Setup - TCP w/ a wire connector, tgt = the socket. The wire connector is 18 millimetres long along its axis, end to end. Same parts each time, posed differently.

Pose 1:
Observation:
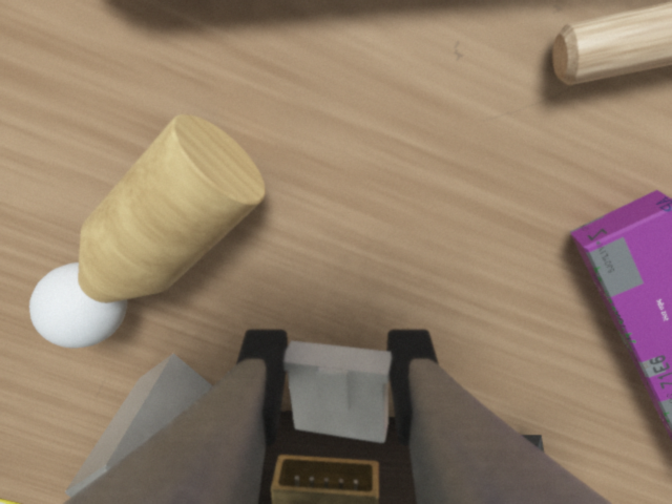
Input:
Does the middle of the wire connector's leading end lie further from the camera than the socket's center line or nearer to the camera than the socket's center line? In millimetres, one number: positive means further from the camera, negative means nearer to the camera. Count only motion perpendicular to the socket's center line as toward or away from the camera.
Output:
3.9
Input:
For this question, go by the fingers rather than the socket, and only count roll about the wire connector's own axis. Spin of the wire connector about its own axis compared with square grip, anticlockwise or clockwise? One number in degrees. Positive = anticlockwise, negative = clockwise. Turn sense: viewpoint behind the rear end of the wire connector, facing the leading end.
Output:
-13
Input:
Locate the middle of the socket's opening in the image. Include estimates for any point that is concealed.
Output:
(326, 474)
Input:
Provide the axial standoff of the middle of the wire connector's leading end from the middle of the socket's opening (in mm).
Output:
9.4

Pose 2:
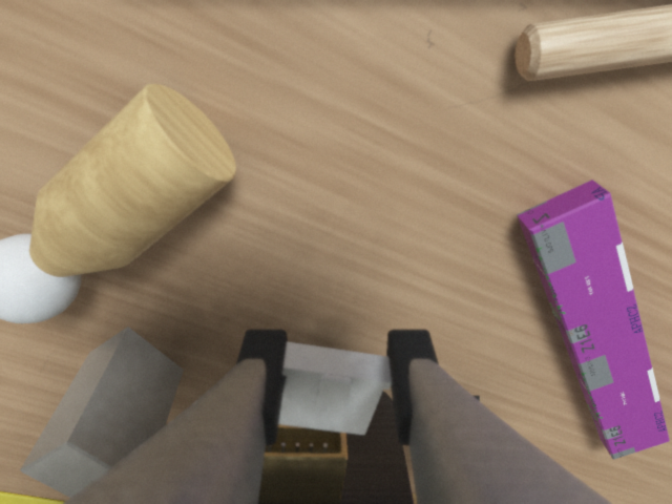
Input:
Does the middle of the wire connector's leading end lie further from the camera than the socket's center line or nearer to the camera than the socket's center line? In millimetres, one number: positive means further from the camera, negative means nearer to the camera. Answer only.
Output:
-0.4
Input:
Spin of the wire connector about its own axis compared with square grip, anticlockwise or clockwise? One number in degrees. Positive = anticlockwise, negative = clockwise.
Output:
-1
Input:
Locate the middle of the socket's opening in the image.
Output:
(297, 440)
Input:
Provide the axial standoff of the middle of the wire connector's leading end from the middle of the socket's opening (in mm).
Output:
8.1

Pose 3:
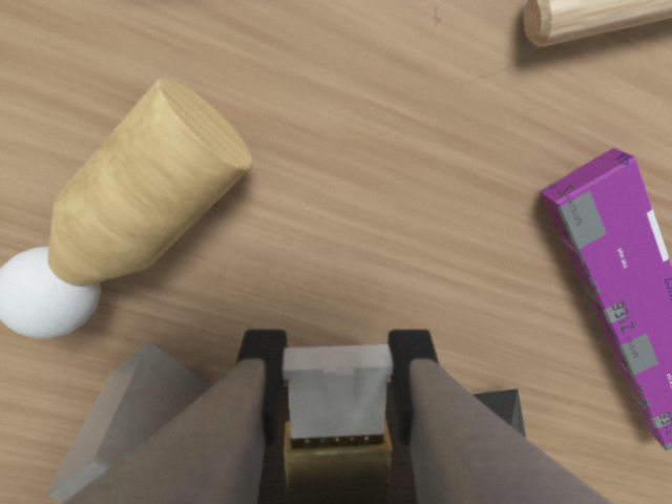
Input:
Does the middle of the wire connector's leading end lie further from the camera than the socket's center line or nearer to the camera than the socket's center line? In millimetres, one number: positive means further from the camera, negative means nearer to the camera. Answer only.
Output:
0.1
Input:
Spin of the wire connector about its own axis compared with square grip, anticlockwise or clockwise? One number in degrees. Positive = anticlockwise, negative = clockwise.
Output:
4
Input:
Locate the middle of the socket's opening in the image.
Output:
(337, 434)
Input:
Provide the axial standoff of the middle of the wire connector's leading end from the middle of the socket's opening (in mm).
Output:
2.2

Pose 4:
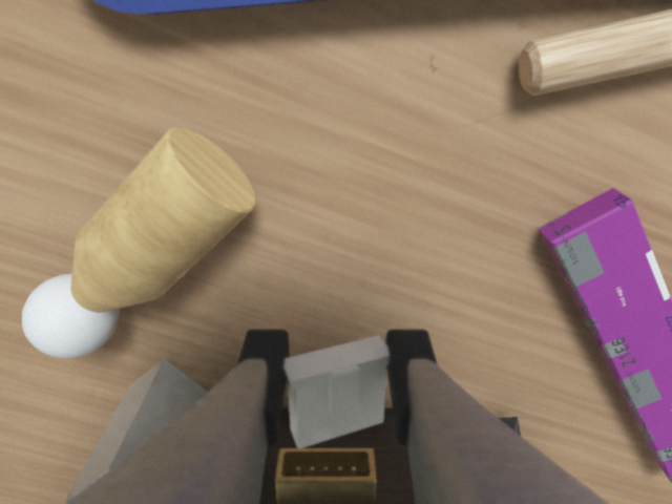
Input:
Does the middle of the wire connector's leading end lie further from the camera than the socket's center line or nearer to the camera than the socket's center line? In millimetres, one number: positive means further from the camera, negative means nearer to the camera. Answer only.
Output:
-1.1
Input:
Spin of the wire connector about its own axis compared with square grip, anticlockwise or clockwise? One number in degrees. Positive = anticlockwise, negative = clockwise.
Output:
21
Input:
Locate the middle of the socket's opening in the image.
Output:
(326, 463)
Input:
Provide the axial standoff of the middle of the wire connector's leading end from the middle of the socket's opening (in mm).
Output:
12.8

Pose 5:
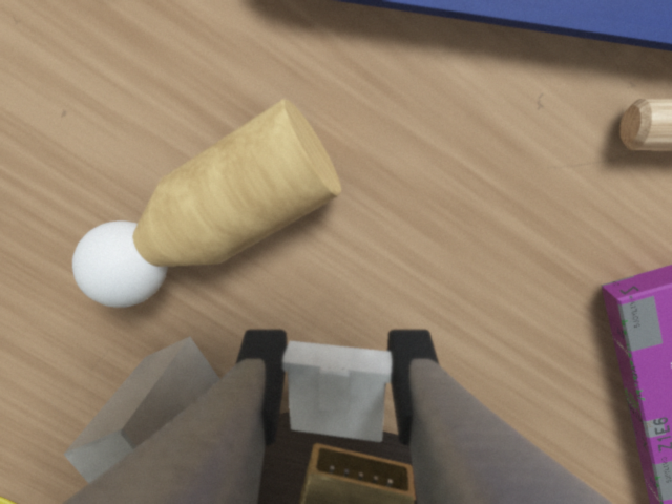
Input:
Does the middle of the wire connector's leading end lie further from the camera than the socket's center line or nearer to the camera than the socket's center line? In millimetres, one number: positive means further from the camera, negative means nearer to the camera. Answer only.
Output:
1.2
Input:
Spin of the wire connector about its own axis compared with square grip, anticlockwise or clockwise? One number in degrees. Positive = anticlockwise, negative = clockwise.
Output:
-9
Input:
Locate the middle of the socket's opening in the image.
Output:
(363, 468)
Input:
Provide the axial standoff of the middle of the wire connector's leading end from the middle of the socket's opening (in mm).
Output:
7.0
